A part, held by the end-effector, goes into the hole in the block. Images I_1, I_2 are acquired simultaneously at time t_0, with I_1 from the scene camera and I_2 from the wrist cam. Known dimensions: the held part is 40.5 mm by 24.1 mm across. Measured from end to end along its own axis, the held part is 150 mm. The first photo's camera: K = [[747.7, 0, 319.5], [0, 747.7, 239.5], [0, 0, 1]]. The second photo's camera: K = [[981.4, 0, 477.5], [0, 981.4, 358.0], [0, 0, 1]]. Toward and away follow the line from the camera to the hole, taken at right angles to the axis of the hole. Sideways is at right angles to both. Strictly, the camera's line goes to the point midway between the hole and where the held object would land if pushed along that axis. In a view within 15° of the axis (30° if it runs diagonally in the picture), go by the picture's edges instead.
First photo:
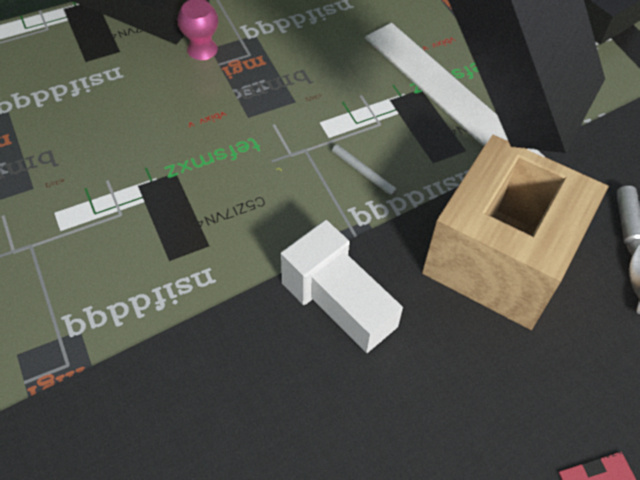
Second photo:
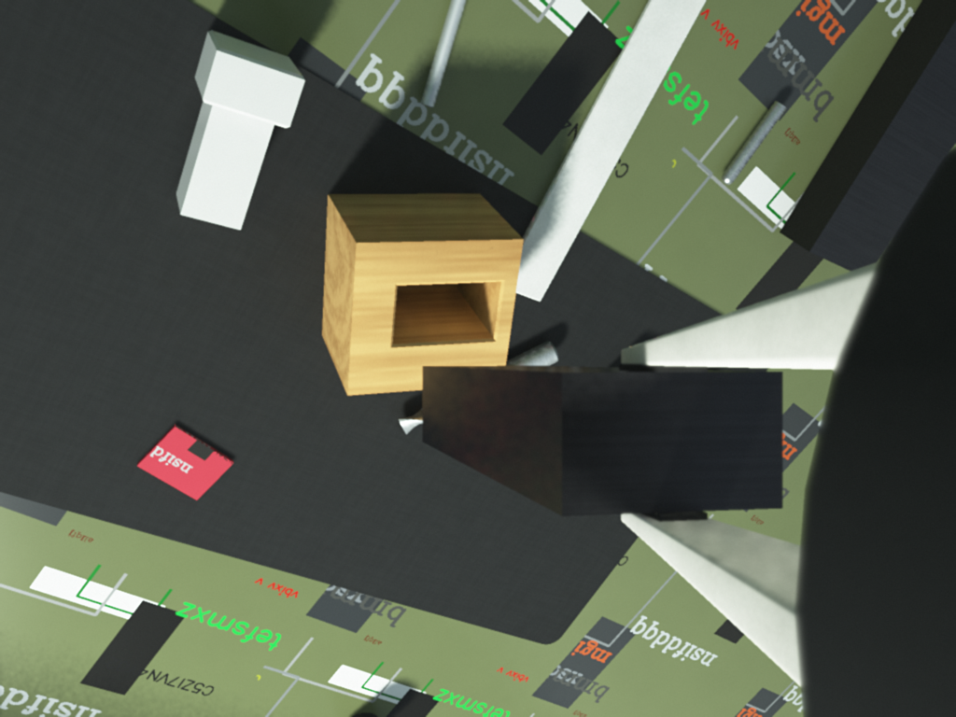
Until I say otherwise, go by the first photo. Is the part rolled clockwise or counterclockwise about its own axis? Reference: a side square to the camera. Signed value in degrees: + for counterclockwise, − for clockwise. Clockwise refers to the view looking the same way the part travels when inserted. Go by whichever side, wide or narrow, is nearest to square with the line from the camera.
-36
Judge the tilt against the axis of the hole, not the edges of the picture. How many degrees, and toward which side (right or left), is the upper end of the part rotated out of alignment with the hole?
29° to the left
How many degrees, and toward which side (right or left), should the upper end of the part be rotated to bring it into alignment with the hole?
29° to the right
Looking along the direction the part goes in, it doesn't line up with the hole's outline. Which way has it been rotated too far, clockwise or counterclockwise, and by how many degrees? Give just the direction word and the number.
clockwise 2
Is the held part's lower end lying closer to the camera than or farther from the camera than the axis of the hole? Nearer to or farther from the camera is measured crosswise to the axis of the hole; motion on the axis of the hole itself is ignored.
Closer
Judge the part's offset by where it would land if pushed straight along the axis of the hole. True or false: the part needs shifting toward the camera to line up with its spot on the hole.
False
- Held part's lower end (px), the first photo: (557, 113)
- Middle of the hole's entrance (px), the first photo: (525, 194)
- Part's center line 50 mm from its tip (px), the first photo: (524, 16)
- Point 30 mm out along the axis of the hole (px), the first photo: (542, 155)
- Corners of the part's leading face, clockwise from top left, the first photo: (550, 76), (605, 79), (566, 153), (510, 147)
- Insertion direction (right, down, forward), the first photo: [-0.02, 0.54, 0.84]
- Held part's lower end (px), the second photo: (485, 403)
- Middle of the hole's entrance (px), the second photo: (447, 313)
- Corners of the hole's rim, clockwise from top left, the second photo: (398, 286), (502, 282), (494, 339), (393, 345)
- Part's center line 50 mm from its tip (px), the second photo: (525, 411)
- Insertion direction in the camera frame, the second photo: [-0.32, -0.48, 0.82]
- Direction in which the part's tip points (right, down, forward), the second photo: [-0.21, 0.00, 0.98]
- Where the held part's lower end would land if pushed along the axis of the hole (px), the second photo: (427, 313)
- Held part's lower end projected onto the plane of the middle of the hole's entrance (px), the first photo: (518, 205)
